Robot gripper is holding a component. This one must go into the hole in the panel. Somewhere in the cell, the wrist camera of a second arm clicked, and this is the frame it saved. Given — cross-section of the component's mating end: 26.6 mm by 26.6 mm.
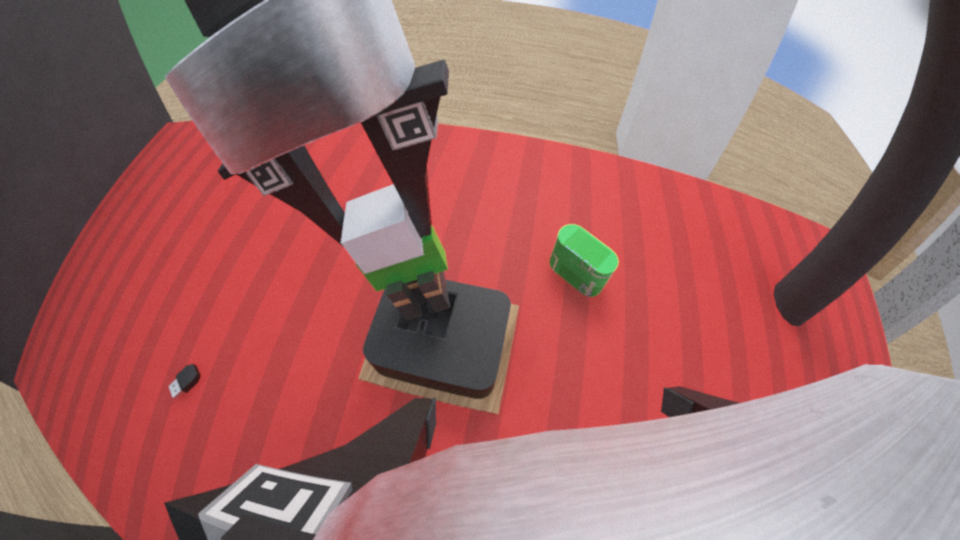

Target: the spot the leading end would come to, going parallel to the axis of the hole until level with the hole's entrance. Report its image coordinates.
(428, 305)
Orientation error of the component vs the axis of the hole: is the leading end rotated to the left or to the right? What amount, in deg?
13° right
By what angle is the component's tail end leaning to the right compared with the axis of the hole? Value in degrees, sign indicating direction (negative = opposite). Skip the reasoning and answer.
-13
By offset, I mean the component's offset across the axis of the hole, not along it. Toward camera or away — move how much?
2.9 mm toward the camera.
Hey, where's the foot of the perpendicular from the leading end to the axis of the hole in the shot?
(424, 301)
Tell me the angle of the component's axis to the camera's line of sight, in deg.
40
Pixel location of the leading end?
(426, 296)
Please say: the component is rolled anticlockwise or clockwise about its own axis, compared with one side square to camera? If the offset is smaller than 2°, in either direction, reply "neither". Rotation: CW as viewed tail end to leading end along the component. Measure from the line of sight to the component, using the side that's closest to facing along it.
clockwise
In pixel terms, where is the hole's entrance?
(426, 310)
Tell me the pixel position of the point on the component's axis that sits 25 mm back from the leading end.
(410, 271)
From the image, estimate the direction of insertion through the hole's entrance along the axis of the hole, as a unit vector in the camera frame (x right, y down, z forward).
[-0.03, 0.53, 0.85]
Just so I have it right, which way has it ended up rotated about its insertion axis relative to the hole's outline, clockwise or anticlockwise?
Anticlockwise
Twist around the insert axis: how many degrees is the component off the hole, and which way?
24°, counterclockwise
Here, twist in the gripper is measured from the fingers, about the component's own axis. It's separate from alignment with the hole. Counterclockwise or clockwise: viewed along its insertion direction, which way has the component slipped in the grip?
It has slipped counterclockwise in the grip.
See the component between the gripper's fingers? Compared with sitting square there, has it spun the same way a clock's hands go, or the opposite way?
It has spun the opposite way to a clock's hands, by 8°.
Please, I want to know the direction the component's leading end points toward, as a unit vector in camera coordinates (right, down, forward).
[0.23, 0.60, 0.77]
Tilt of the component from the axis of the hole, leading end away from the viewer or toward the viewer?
toward
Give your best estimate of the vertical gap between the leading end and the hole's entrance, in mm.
11.9
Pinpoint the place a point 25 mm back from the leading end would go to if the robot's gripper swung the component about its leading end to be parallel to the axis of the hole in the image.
(422, 274)
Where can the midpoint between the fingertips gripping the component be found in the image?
(391, 239)
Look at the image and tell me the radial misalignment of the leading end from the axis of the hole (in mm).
3.3
